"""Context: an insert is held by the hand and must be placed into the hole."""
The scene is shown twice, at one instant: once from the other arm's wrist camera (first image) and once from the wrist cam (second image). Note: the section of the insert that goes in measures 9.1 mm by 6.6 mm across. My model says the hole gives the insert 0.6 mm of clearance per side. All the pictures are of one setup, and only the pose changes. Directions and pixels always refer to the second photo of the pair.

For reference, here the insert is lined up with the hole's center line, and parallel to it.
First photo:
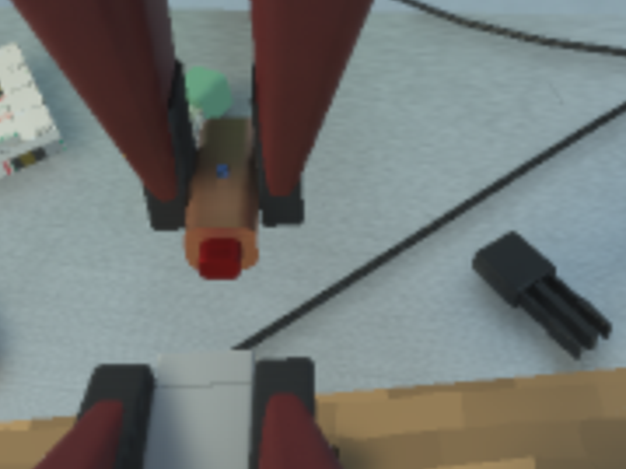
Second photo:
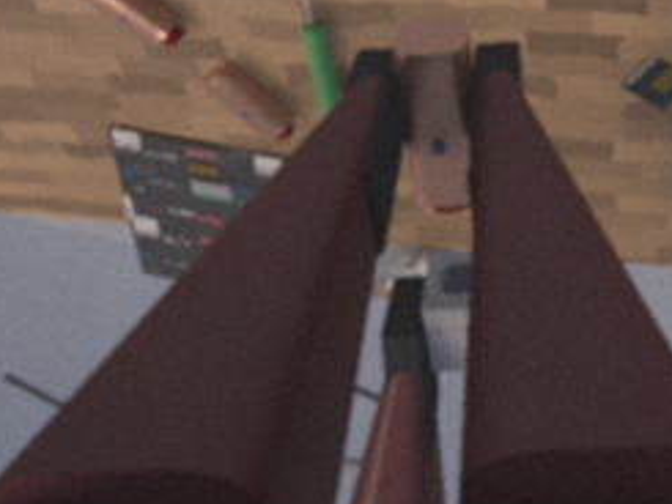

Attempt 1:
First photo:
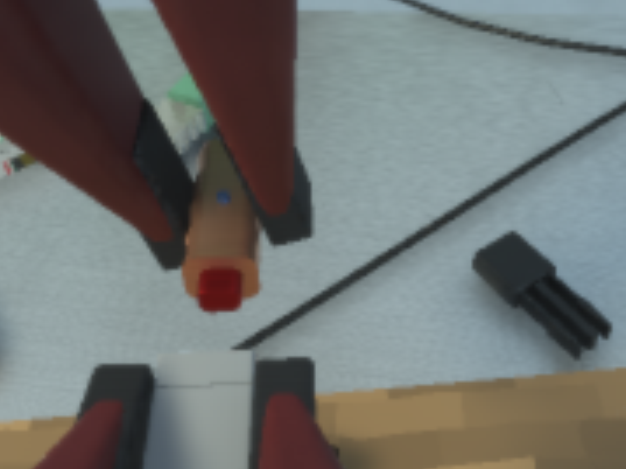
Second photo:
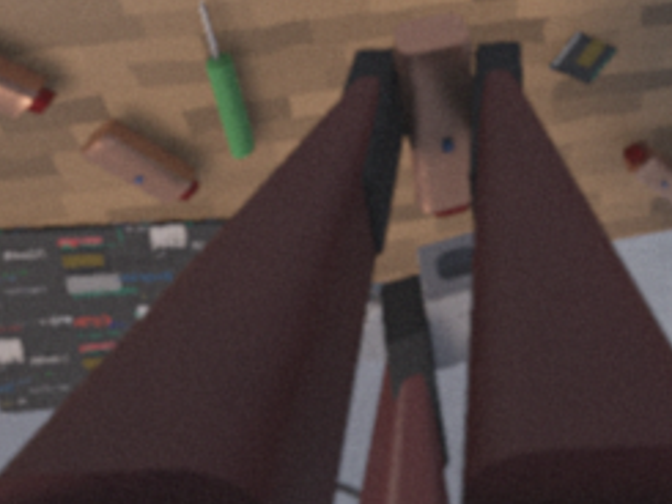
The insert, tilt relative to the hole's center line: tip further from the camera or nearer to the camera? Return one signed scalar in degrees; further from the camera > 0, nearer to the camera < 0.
0
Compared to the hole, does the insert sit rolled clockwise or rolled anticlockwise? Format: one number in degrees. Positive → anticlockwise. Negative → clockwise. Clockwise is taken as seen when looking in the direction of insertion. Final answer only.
0
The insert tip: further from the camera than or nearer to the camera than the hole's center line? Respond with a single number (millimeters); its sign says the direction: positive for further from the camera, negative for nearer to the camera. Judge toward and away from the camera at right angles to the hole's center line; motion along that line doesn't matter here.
0.4
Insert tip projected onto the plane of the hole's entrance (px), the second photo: [458, 260]

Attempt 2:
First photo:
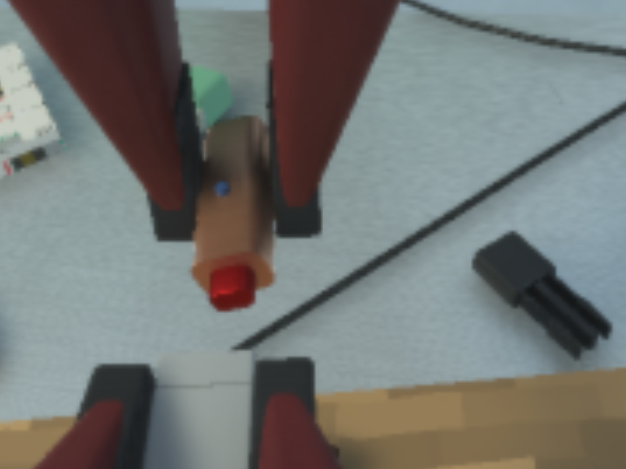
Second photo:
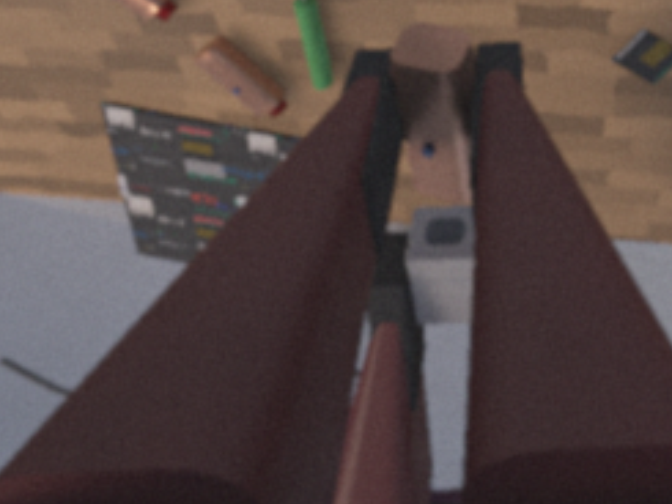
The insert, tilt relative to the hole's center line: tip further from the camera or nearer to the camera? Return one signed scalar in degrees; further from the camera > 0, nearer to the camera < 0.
7
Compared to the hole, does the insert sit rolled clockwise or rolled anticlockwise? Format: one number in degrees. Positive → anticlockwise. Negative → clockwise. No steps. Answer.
-18
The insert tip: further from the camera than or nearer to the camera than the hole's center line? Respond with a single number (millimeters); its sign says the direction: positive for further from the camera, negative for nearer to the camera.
-2.4
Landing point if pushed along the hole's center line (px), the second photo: [457, 237]

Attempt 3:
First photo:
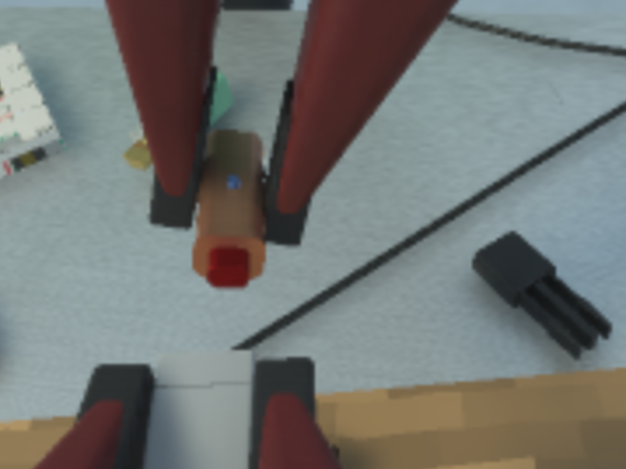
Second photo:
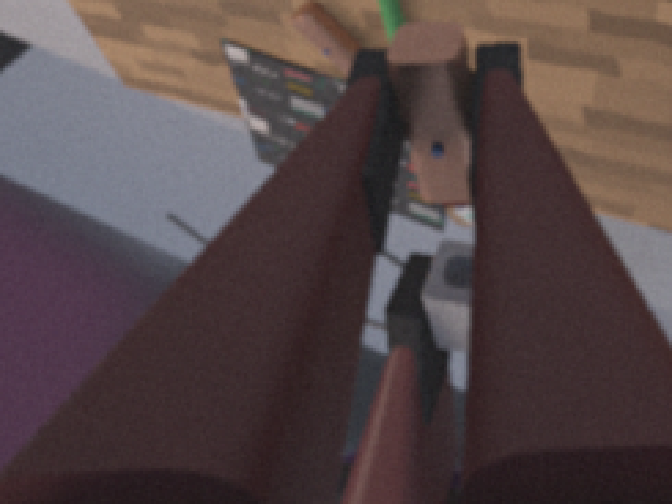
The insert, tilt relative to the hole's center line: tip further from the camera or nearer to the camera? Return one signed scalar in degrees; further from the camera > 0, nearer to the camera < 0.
-2
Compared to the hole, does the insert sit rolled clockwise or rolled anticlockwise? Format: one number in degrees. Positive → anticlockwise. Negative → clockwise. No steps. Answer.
8
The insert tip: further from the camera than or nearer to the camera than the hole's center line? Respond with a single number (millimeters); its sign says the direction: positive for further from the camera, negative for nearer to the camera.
2.1
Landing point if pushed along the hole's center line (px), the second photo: [472, 260]
